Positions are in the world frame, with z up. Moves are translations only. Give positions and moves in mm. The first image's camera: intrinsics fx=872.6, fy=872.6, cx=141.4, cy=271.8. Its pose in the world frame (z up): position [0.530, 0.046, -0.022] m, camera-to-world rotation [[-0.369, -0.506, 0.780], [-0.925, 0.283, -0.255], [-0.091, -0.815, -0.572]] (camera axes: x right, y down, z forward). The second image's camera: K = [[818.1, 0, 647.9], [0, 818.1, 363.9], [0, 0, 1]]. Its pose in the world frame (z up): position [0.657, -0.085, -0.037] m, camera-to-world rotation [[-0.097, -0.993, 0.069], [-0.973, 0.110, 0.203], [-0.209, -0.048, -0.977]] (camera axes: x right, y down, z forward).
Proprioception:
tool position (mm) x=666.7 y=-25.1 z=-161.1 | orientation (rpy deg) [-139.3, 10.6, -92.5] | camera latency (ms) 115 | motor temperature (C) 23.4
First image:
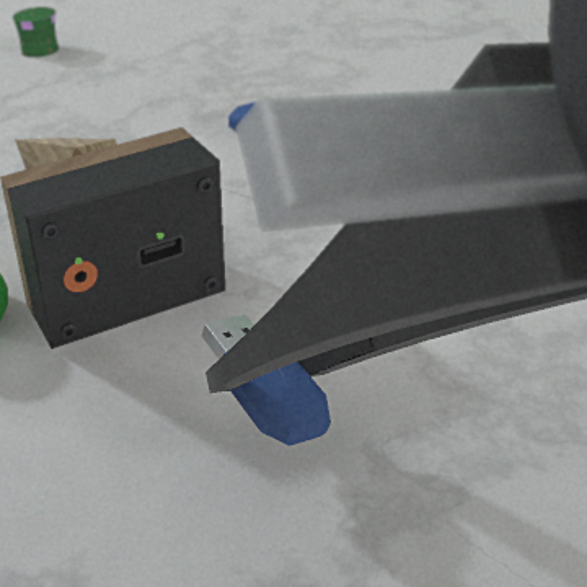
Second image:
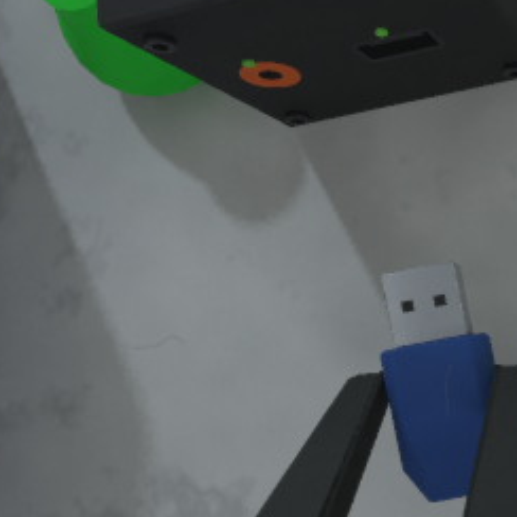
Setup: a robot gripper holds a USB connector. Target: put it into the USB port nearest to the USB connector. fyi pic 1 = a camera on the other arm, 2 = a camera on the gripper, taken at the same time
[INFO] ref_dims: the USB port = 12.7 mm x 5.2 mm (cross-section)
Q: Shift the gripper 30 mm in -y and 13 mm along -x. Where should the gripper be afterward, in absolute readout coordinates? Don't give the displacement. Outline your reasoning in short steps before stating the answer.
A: Now at x=666.7 y=-25.1 z=-161.1
Move by x=-13.0 y=-30.0 z=0.0
x: 666.7 - 13.0 = 653.7
y: -25.1 - 30.0 = -55.1
z: -161.1 + 0.0 = -161.1
Answer: x=653.7 y=-55.1 z=-161.1

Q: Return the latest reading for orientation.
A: [-139.3, 10.6, -92.5]

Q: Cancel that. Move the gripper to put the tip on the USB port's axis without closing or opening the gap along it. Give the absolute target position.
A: x=666.7 y=-25.1 z=-161.1
